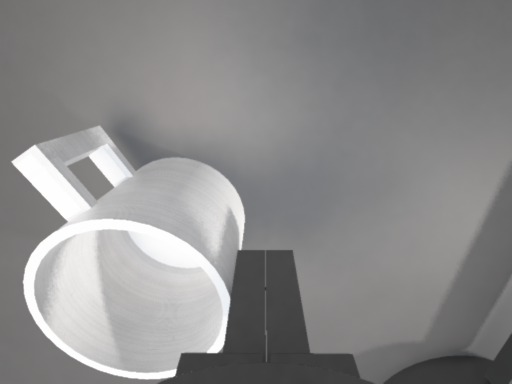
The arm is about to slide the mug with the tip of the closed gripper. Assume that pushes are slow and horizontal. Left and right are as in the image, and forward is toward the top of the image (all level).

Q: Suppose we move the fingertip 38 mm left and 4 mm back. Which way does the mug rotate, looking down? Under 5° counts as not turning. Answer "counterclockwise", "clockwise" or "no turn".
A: clockwise
